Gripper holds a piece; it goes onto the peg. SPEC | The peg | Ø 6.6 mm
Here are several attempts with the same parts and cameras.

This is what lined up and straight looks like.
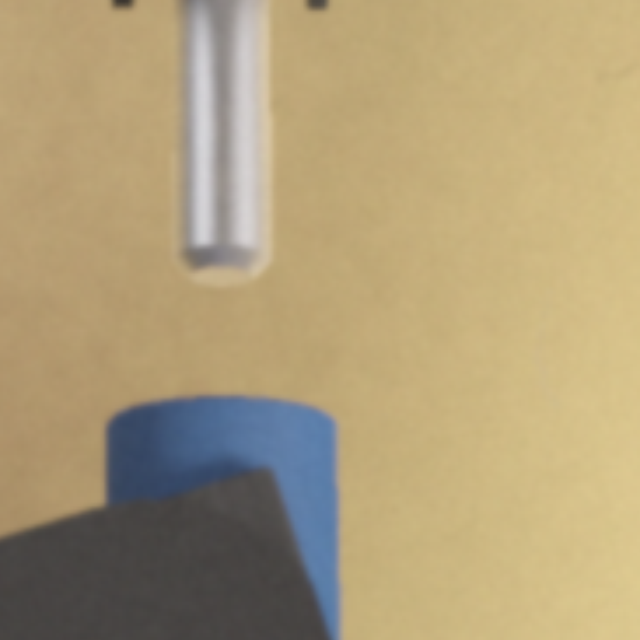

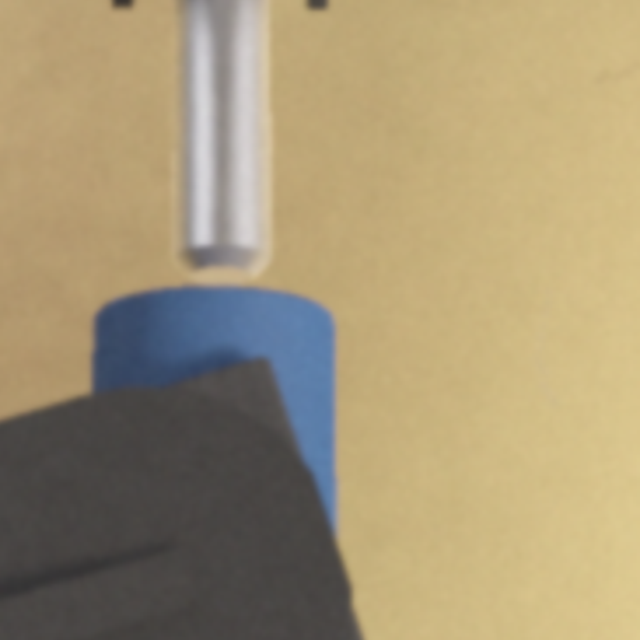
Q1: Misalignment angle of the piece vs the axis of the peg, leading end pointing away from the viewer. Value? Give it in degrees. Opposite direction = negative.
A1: -1
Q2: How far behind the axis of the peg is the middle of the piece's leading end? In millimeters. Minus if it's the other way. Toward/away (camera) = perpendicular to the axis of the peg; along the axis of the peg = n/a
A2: -8.1
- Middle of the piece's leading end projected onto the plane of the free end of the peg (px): (213, 238)
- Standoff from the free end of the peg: 5.1 mm

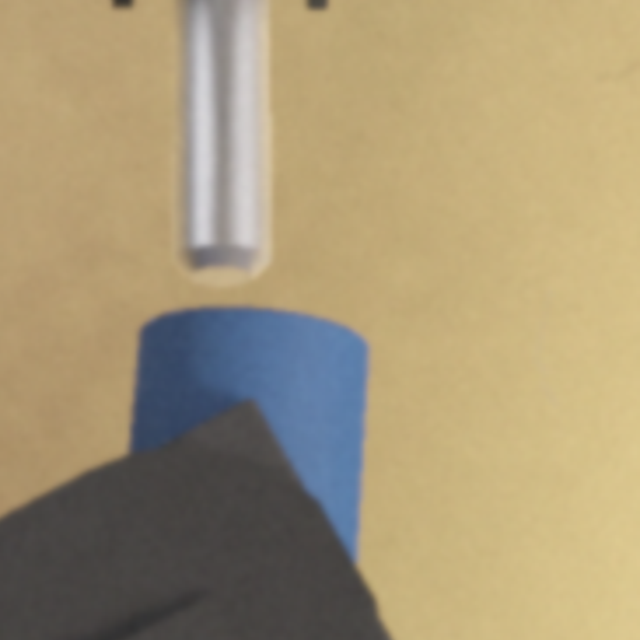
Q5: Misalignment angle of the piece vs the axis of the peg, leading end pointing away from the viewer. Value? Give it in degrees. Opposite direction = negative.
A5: 0
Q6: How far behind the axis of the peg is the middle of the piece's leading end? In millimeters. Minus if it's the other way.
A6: -1.8
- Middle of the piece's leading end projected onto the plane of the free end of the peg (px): (254, 268)
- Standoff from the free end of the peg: 4.6 mm

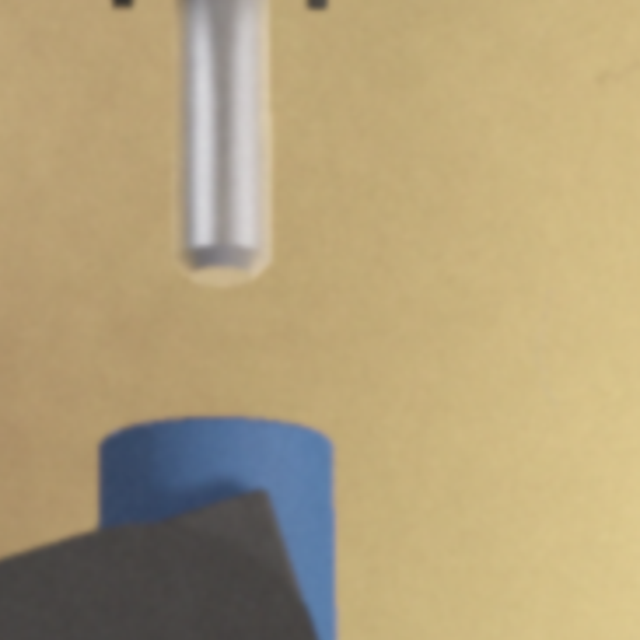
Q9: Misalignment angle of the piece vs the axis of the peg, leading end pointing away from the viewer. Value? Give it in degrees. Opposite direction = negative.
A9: 0
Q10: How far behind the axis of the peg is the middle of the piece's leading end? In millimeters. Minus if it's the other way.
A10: -1.7
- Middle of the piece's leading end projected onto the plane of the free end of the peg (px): (216, 269)
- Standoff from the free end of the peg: 11.5 mm

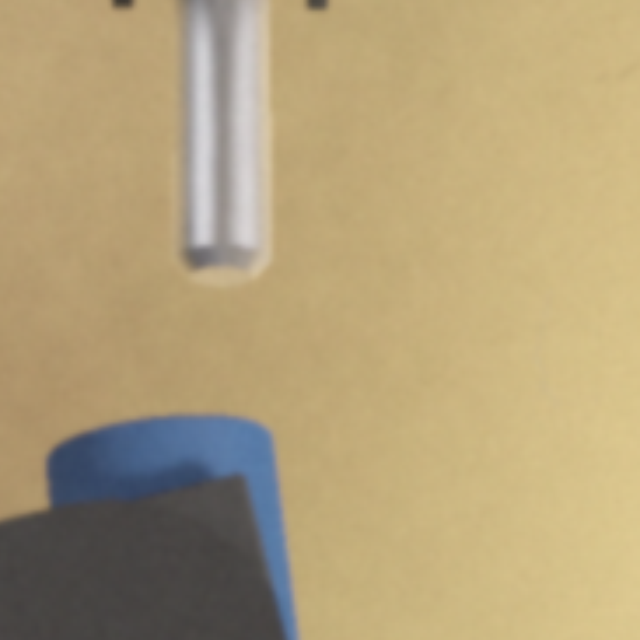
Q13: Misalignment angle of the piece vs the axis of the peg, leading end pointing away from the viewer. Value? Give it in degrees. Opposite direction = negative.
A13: 2
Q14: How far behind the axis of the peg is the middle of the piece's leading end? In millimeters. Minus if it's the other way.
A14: 1.7
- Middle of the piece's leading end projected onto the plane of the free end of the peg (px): (160, 284)
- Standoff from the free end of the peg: 11.0 mm

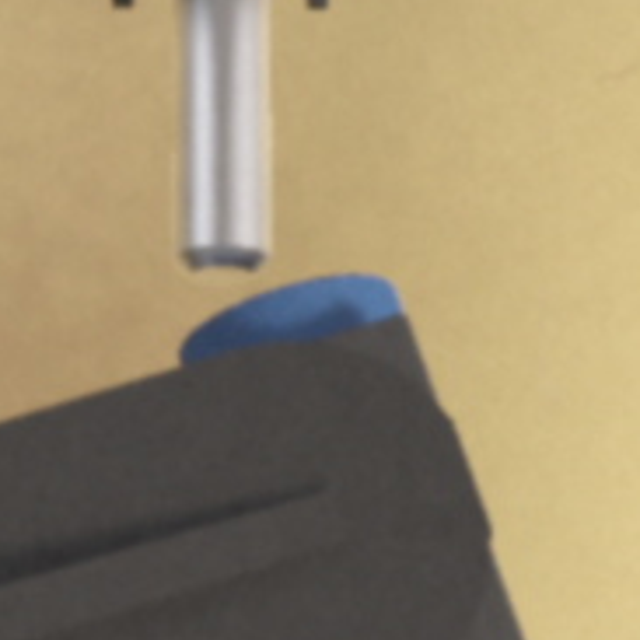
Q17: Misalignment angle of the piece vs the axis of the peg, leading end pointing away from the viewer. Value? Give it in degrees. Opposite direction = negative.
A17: 2
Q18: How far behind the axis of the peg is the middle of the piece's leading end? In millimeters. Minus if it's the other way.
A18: -0.2
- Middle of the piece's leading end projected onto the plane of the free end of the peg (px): (285, 275)
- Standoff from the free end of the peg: 3.1 mm
